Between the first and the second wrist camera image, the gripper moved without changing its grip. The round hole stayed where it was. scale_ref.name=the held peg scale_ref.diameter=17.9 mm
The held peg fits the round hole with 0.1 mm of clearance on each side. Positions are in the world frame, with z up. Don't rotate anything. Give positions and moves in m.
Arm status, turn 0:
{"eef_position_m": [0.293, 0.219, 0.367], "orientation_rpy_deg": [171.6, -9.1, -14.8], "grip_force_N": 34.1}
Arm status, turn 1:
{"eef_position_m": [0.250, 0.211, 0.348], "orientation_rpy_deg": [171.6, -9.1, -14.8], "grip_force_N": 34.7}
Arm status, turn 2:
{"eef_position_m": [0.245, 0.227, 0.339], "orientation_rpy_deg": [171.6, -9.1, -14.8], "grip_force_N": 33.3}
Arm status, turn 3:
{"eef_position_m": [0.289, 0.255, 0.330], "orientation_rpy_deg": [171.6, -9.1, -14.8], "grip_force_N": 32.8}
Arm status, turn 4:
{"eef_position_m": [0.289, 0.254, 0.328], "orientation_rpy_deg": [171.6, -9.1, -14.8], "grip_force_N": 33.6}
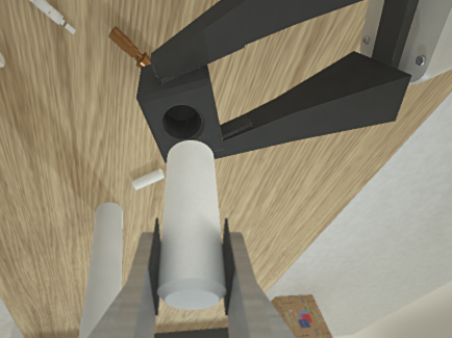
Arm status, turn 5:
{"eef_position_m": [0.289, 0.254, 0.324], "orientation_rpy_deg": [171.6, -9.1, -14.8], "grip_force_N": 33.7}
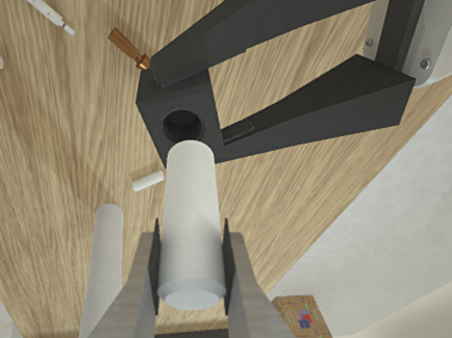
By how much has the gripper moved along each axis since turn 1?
[0.039, 0.043, -0.024]
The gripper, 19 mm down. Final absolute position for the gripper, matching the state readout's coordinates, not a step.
[0.289, 0.254, 0.305]
